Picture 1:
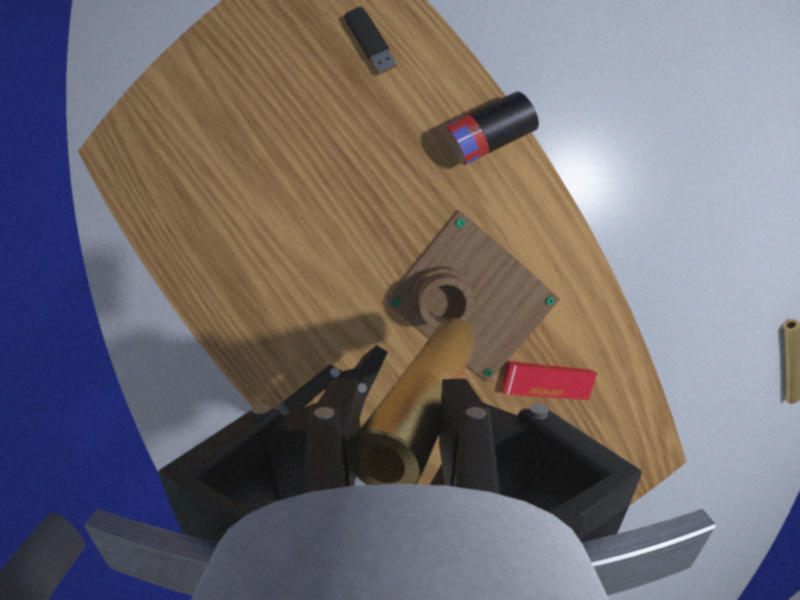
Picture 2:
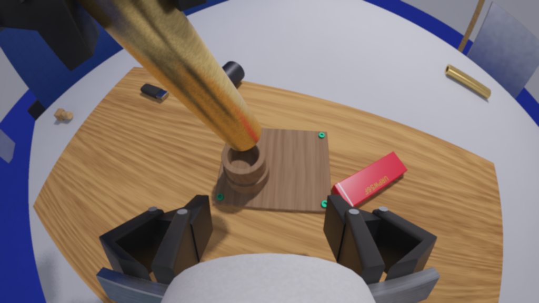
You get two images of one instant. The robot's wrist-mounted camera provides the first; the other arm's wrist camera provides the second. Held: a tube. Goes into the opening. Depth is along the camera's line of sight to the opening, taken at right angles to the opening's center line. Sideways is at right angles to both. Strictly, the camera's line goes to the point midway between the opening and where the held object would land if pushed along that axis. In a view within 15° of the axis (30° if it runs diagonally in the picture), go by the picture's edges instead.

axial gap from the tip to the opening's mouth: 31.1 mm
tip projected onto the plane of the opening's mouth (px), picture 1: (447, 319)
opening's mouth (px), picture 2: (242, 154)
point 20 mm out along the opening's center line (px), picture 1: (451, 314)
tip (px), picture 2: (243, 133)
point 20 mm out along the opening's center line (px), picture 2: (238, 136)
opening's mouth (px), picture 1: (446, 304)
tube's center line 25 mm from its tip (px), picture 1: (444, 357)
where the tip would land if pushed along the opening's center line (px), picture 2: (250, 163)
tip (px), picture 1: (454, 338)
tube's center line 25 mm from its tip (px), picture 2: (221, 107)
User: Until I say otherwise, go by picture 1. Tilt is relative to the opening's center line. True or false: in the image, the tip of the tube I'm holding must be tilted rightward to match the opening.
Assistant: False
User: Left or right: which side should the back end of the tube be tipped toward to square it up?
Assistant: Right
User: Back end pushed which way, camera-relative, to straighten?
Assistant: Away from the camera.
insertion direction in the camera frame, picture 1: [0.00, -0.23, 0.97]
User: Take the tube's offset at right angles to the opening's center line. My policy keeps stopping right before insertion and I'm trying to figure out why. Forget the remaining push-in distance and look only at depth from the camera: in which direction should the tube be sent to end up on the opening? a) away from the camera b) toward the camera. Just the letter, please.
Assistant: b
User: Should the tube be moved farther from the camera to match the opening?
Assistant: No
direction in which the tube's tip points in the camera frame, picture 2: [0.29, 0.36, 0.89]
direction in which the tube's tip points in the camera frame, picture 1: [0.30, -0.22, 0.93]
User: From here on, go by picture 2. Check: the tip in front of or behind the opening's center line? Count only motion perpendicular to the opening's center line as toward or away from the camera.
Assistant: in front
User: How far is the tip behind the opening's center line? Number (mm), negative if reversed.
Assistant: -7.9
